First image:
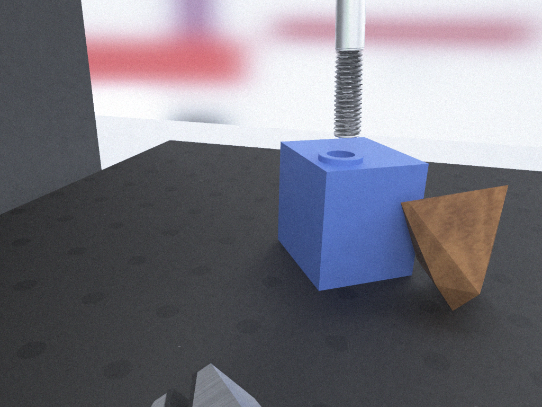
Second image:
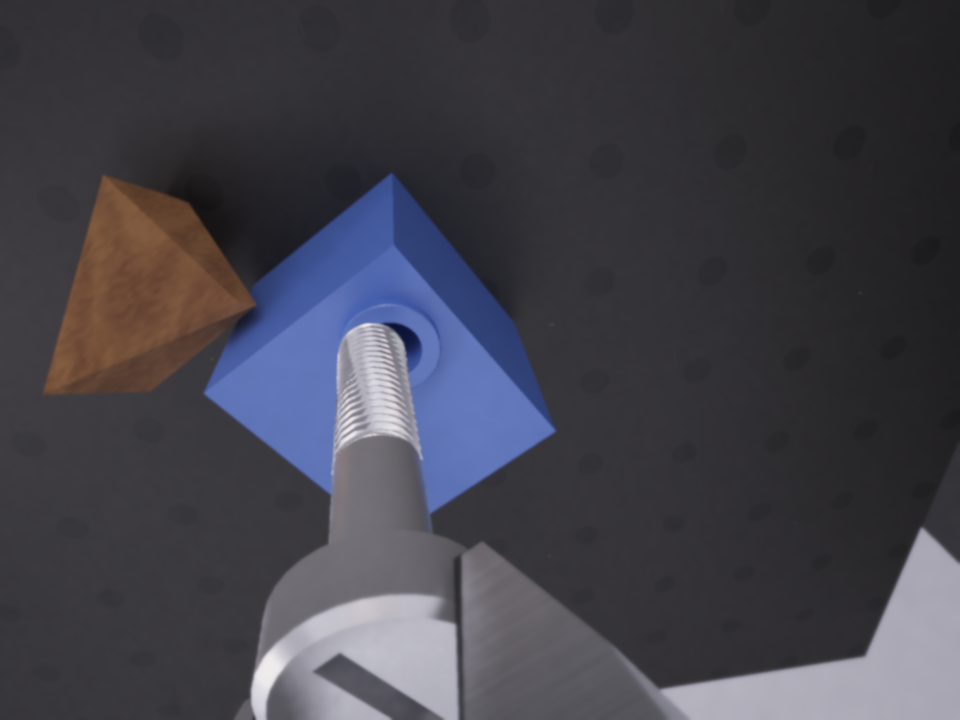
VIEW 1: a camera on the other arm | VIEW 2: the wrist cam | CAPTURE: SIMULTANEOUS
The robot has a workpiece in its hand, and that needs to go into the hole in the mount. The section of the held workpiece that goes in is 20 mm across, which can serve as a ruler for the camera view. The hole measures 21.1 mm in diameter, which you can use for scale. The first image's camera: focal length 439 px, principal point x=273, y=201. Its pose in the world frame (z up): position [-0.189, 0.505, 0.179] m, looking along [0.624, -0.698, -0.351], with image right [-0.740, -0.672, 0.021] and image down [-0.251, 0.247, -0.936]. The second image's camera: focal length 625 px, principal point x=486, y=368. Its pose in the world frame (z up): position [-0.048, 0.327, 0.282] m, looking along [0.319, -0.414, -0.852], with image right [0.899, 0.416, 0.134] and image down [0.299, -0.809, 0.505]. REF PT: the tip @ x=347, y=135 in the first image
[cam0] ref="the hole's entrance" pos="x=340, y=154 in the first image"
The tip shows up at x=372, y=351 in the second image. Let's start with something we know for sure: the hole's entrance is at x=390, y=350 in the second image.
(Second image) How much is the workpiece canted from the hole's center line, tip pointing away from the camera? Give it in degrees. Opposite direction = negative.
3
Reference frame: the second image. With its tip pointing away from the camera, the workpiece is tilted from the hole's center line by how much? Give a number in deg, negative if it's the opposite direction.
3
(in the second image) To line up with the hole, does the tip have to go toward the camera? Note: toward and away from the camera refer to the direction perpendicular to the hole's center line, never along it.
no
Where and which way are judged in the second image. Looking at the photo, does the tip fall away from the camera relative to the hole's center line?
no
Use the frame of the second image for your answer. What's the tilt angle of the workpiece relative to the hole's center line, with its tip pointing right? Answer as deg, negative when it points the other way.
-2
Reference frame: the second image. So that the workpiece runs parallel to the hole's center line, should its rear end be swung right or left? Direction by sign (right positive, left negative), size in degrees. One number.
-2
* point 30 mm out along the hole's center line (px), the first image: x=343, y=113
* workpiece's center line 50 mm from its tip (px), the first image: x=349, y=62
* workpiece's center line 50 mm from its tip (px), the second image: x=376, y=447
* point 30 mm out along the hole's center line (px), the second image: x=390, y=400
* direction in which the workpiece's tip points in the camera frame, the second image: [-0.18, -0.47, 0.87]
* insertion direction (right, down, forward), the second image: [-0.13, -0.51, 0.85]
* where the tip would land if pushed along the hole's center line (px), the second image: x=373, y=327
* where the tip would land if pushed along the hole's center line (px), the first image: x=345, y=157
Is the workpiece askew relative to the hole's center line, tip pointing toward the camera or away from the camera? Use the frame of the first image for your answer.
away
